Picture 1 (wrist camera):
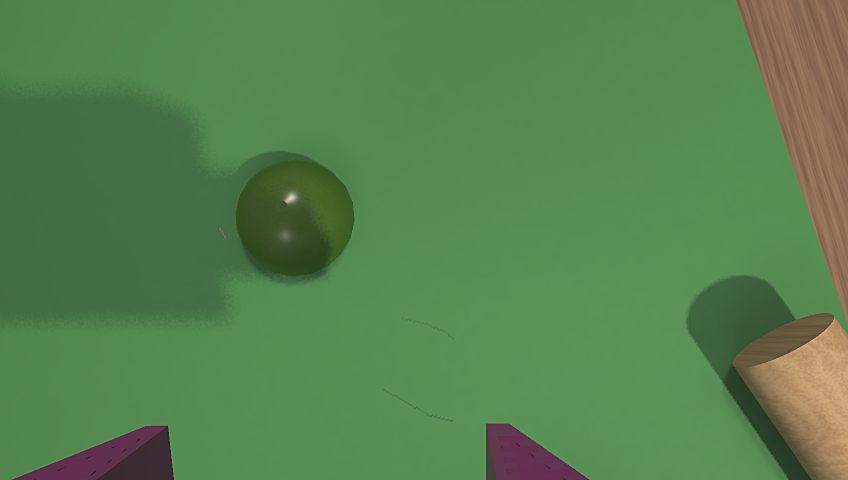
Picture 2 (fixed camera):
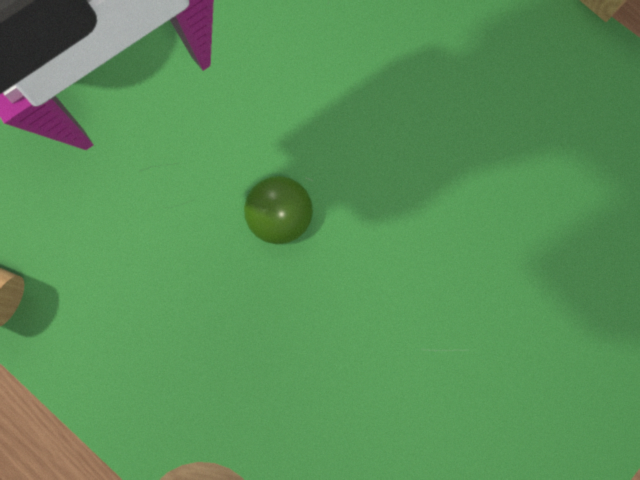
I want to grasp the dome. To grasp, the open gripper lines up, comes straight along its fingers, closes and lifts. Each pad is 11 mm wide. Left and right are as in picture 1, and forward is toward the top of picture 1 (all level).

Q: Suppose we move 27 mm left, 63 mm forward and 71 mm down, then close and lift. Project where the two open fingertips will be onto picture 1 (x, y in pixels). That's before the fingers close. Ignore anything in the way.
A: (197, 204) and (383, 201)

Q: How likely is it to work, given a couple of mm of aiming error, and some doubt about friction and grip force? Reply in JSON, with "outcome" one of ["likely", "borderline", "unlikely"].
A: {"outcome": "borderline"}
